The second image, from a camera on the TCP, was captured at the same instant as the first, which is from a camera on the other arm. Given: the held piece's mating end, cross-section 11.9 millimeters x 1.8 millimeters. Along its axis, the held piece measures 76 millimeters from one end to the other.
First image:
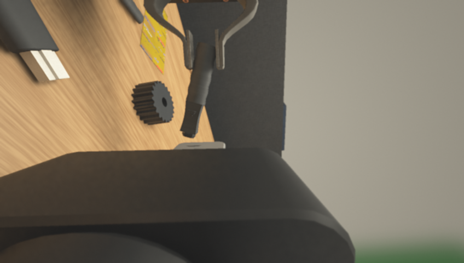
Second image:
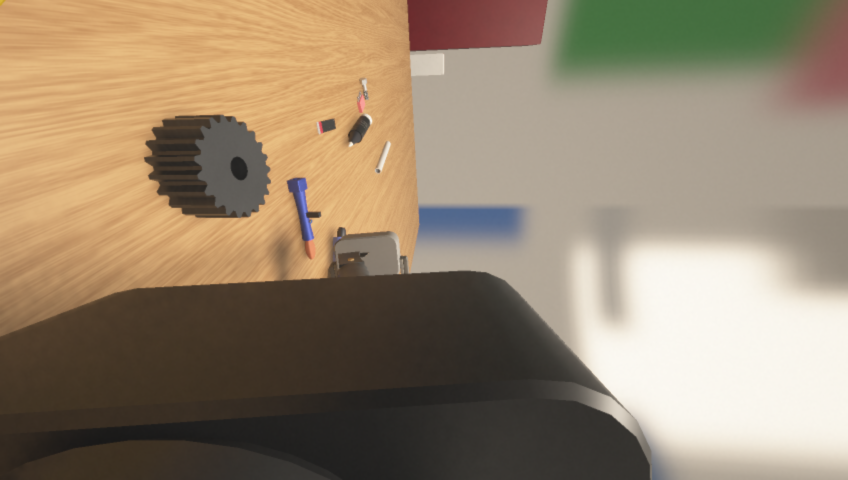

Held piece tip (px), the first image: (187, 137)
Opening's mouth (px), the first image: (193, 145)
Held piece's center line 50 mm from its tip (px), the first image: (200, 79)
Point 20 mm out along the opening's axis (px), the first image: (191, 123)
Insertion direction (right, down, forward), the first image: [0.02, 0.98, 0.22]
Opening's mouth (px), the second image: (358, 255)
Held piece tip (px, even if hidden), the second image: (349, 257)
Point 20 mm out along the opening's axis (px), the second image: (352, 263)
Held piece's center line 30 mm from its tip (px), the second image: (352, 270)
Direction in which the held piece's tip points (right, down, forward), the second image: [-0.32, -0.18, 0.93]
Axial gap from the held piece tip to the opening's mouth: 7.7 mm
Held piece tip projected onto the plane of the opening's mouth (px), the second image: (351, 254)
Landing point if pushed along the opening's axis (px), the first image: (188, 145)
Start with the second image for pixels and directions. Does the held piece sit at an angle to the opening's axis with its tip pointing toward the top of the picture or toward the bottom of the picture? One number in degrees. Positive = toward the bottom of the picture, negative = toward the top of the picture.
1
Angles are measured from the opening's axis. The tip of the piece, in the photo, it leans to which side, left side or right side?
left
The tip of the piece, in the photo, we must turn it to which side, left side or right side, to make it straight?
right
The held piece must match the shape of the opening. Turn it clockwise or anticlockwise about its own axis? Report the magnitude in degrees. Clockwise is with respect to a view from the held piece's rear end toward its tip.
Anticlockwise, 2°
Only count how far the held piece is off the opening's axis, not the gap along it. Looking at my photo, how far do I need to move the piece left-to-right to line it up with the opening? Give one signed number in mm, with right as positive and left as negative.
+4.6 mm
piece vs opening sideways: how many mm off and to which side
4.6 mm, left
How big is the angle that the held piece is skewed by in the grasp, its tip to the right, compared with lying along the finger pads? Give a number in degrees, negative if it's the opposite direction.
-16
